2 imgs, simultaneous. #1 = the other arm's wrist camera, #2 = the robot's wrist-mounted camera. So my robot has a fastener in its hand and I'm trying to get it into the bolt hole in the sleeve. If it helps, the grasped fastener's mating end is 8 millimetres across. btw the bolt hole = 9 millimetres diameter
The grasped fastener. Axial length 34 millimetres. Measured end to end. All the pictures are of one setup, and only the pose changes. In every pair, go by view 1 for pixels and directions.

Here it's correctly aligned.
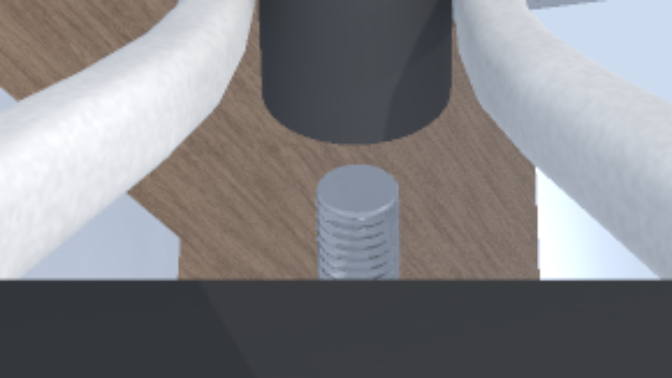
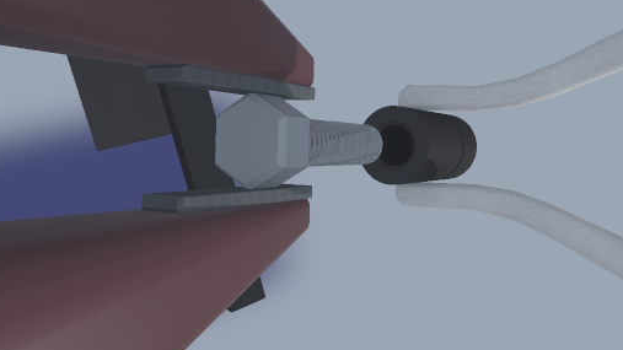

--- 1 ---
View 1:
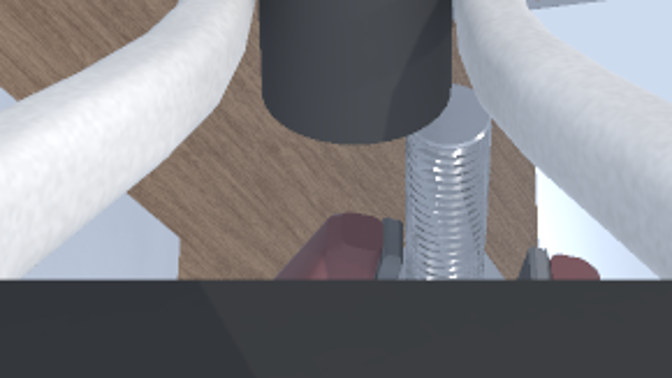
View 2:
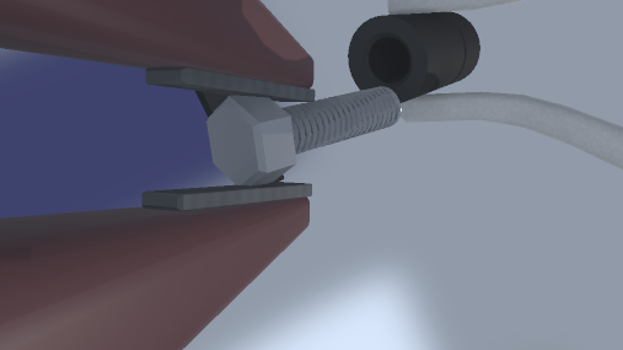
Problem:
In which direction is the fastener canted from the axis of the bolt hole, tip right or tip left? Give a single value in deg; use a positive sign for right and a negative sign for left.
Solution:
0
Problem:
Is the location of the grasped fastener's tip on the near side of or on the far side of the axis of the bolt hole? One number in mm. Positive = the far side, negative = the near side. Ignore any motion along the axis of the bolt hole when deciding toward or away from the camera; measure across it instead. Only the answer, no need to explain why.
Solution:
-0.4
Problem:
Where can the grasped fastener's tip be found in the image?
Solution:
[449, 114]
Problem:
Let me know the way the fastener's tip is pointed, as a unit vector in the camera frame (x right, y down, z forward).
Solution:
[0.00, -0.73, -0.68]
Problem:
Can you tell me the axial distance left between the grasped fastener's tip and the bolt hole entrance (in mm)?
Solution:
2.6

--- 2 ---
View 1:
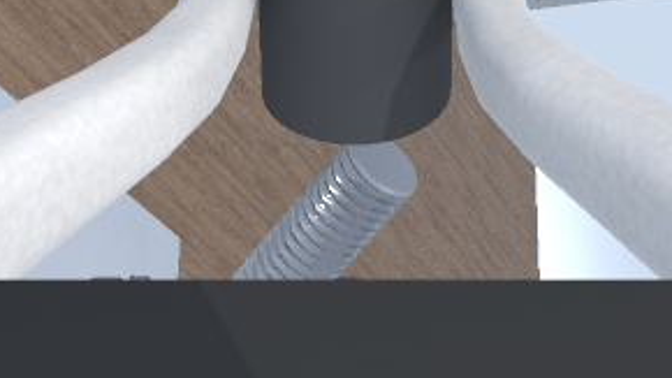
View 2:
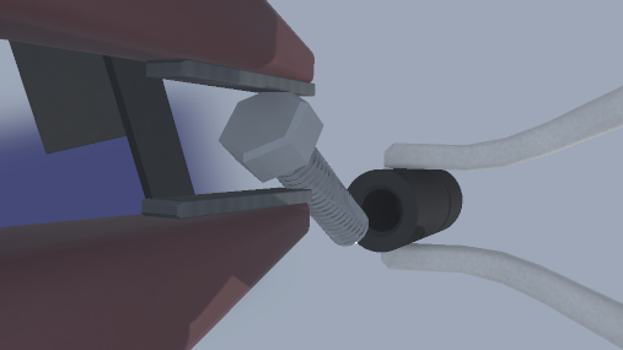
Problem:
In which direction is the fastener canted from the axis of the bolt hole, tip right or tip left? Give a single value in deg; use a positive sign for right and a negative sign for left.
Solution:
35
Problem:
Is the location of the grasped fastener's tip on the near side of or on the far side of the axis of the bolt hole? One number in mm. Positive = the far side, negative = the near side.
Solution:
1.6
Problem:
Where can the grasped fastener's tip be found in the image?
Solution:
[385, 161]
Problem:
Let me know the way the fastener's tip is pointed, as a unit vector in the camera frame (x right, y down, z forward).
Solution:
[0.57, -0.71, -0.42]
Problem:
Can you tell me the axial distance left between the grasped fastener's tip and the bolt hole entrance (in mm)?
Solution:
9.6

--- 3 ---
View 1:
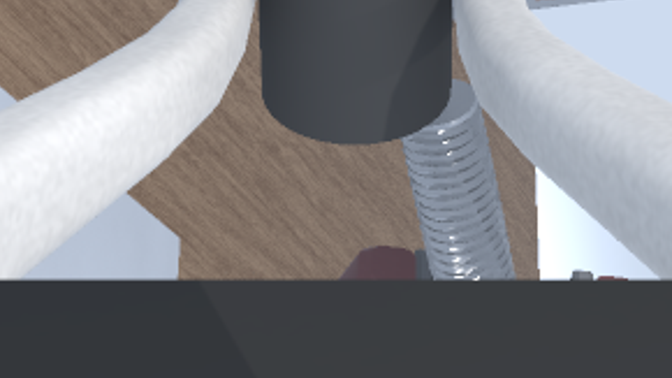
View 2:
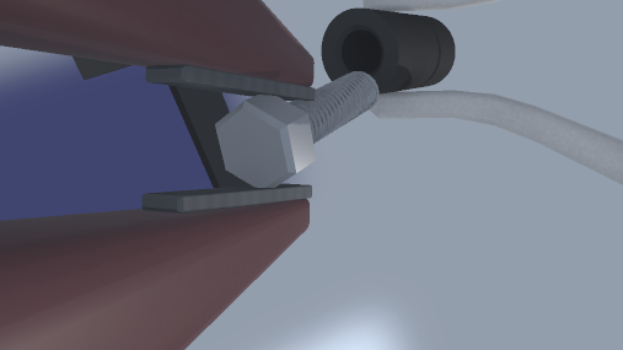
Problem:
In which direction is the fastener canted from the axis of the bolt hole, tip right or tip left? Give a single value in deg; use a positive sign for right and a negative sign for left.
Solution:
-11
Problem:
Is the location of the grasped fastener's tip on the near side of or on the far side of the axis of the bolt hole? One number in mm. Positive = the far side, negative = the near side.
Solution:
-0.7
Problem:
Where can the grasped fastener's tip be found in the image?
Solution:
[436, 101]
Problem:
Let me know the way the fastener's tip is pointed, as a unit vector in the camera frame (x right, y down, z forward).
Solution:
[-0.19, -0.86, -0.47]
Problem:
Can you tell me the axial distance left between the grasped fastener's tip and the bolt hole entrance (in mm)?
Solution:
1.1
